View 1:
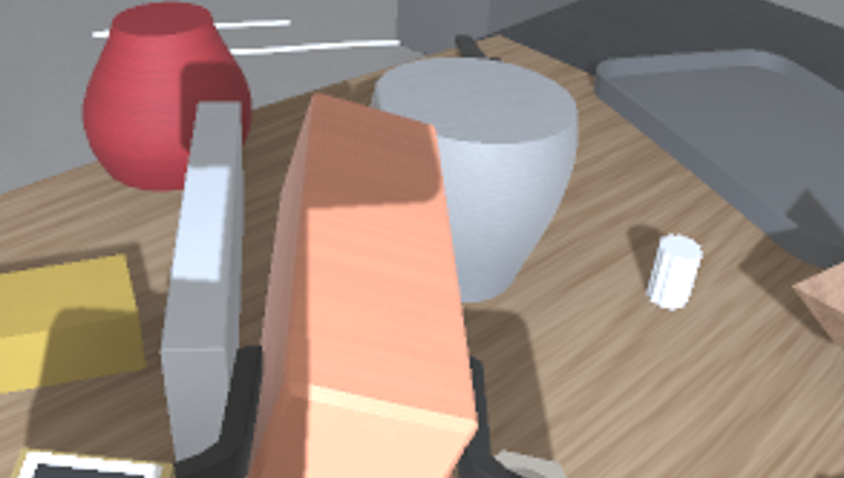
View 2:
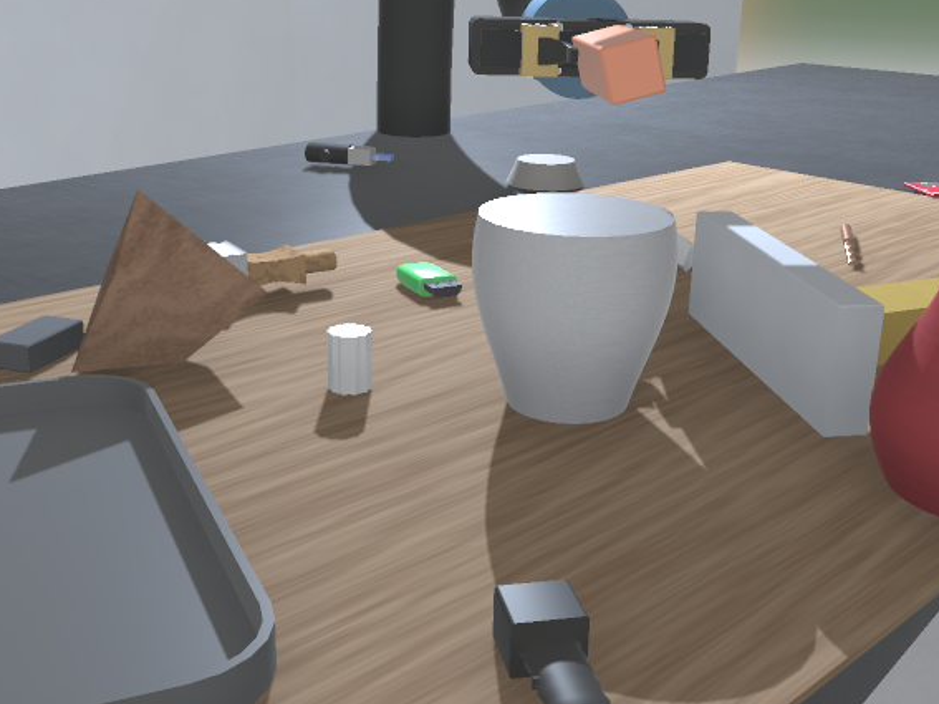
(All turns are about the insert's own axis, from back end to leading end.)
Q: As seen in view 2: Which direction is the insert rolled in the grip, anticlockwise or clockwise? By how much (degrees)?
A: Anticlockwise, 15°
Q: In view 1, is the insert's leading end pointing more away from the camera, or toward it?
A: Away
